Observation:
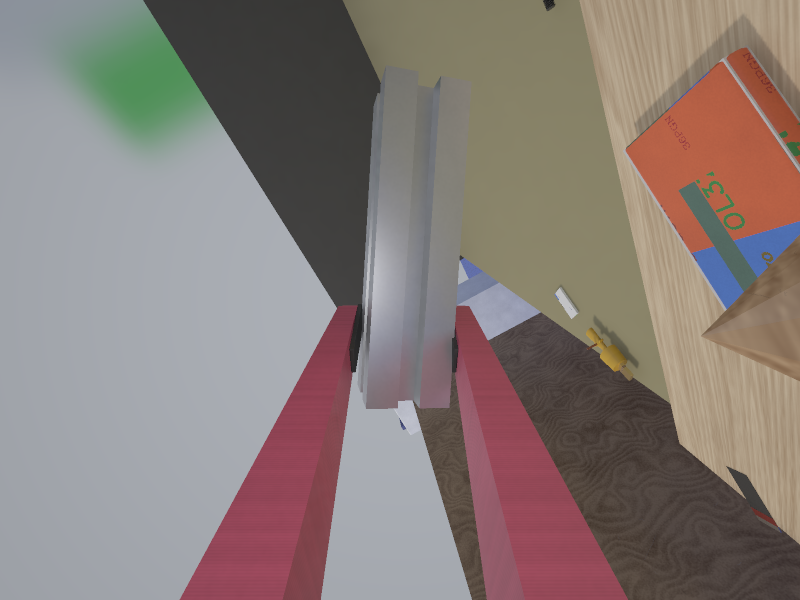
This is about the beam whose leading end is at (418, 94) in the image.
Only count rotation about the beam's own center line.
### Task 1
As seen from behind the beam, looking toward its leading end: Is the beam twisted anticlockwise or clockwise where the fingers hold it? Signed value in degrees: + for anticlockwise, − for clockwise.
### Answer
-12

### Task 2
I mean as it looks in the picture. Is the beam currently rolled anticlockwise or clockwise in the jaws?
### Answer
clockwise
